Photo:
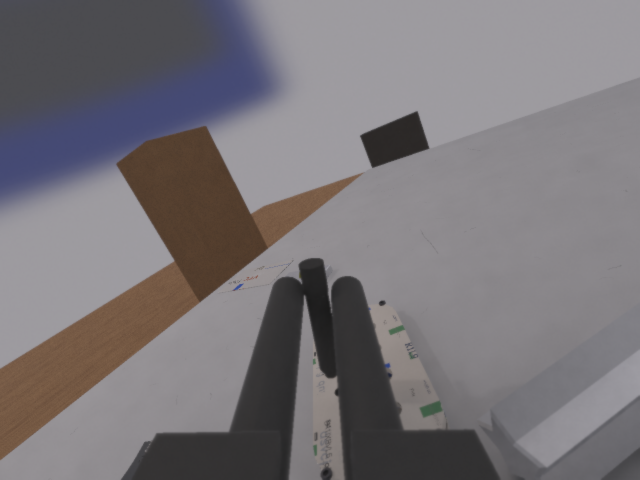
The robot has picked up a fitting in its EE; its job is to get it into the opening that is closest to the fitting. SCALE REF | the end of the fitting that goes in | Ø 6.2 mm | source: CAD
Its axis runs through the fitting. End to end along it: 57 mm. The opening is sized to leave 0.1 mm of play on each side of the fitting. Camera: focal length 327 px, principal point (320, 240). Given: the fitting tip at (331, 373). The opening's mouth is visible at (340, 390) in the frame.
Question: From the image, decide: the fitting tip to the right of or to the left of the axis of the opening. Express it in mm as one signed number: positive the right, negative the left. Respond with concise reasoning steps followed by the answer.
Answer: Lower end at (331, 373), opening at (340, 390)
Gap along the axis ≈ 9.8 mm
Pushed straight in, it lands at (339, 389)
Its miss has a component of 0.6 px to the left
Scale that way ≈ 2.15 px/mm
Offset = 0.6 / 2.15 = 0.3 mm
Answer: -0.3
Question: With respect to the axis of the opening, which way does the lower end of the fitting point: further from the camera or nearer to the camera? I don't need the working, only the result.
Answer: further
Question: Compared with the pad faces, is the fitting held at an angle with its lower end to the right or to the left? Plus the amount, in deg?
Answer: 9° right
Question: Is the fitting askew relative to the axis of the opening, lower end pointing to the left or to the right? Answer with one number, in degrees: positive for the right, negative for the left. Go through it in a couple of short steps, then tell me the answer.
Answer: Lower end at (331, 373)
50 mm back along its center line: (313, 278)
If it were straight, that would be at (285, 283)
The difference has a component of 27.0 px to the right
At about 2.41 px/mm, that's 27.0 / 2.41 = 11.2 mm
Its back end leans asin(11.2 / 50) = 13° that way, so its lower end points to the left
Answer: -13
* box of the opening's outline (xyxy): [334, 385, 347, 396]
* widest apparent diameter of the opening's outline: 14 px
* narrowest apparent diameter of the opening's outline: 10 px
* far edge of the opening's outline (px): (338, 386)
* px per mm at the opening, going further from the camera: 1.5
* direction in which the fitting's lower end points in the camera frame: [0.16, 0.93, 0.34]
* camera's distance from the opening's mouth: 16.9 cm
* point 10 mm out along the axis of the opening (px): (332, 374)
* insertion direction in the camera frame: [0.40, 0.88, 0.27]
